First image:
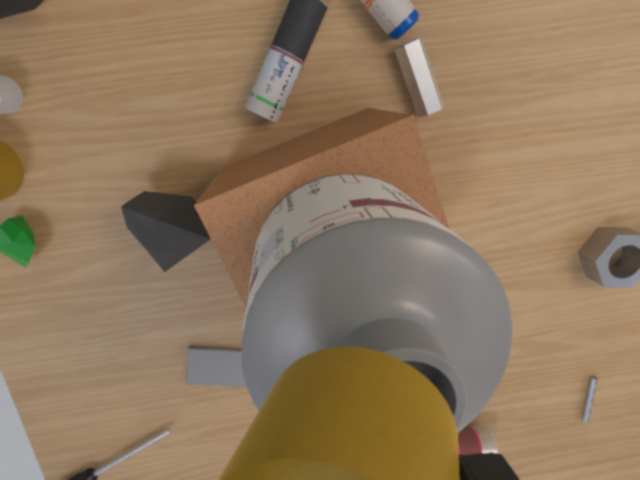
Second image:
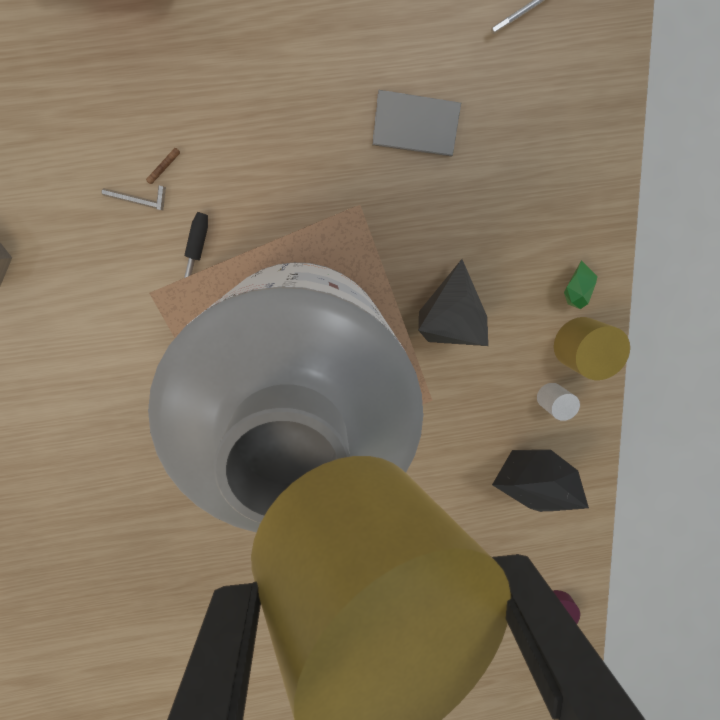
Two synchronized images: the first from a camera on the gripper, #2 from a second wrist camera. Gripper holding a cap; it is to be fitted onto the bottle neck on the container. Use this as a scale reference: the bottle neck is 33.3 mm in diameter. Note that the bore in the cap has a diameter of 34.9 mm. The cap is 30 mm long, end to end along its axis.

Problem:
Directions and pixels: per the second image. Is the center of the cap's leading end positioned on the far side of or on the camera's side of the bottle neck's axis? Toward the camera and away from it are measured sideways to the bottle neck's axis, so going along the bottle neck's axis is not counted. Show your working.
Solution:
The second image: leading end at (341, 536), bottle neck at (283, 471)
The first image: leading end at (358, 430), bottle neck at (402, 409)
Let g be the gap along the axis, d the offset away from the second image's camera, and s the offset to the right in the second image
s ≈ 13.9 mm
In the second image it looks 12.4 mm out along the axis: 0.54 g + 0.84 d - 0.1 s = 12.4
In the first image it looks 0.9 mm out along the axis: 0.65 g - 0.69 d - 0.32 s = 0.9
Solving: g = 15.2 mm, d = 6.6 mm
Final answer: Far side
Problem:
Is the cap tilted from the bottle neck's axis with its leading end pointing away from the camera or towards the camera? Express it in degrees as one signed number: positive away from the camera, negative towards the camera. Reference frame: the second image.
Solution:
1
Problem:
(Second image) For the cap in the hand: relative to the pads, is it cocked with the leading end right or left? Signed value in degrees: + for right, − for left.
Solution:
-20
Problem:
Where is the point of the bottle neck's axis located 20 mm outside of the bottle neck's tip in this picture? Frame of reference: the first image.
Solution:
(427, 473)
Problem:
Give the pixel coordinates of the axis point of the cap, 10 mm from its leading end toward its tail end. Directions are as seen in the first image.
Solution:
(348, 467)
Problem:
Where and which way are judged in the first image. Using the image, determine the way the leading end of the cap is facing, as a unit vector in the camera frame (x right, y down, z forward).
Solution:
[0.25, -0.30, 0.92]
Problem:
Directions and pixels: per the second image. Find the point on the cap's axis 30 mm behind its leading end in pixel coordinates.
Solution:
(414, 657)
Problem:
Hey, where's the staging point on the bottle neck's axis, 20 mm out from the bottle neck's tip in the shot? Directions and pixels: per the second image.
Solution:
(275, 526)
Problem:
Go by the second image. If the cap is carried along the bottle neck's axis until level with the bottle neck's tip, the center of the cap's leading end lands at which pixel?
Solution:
(338, 494)
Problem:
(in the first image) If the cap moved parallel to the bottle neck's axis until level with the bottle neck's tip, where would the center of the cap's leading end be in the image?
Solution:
(347, 386)
